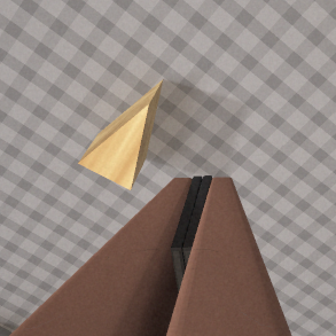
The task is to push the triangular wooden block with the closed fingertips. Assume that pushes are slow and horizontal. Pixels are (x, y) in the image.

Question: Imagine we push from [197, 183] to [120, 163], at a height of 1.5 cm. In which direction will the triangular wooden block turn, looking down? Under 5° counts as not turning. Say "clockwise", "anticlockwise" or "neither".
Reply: clockwise
